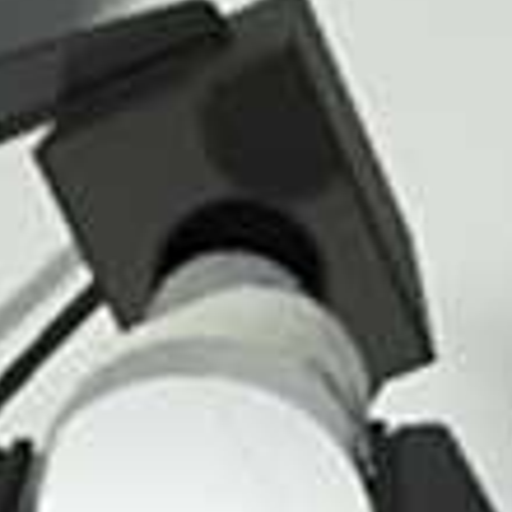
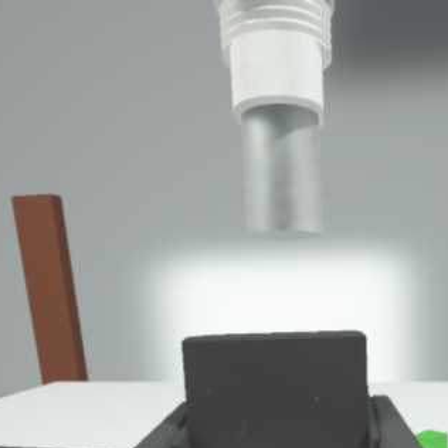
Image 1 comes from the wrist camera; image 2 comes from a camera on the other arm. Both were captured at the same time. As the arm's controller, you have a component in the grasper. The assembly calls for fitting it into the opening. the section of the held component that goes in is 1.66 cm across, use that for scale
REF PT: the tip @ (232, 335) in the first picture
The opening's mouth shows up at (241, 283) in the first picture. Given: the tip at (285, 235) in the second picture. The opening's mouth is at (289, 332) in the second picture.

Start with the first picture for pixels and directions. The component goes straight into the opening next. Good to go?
Yes. It's lined up and straight, so slide it straight in.
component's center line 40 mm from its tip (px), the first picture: (208, 473)
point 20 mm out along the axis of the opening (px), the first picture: (232, 332)
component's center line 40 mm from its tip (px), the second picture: (276, 37)
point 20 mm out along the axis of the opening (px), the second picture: (285, 241)
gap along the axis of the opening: 21.2 mm
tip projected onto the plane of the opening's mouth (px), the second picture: (289, 332)
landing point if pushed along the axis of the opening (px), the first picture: (241, 283)
